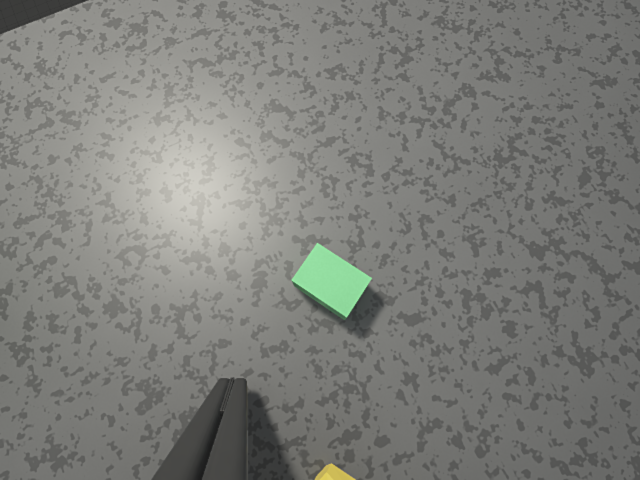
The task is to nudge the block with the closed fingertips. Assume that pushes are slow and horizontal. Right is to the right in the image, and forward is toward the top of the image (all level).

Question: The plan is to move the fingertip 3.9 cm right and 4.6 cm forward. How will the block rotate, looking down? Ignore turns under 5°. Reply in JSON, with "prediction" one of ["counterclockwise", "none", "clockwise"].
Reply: {"prediction": "clockwise"}

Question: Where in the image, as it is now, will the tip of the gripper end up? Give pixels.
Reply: [325, 277]
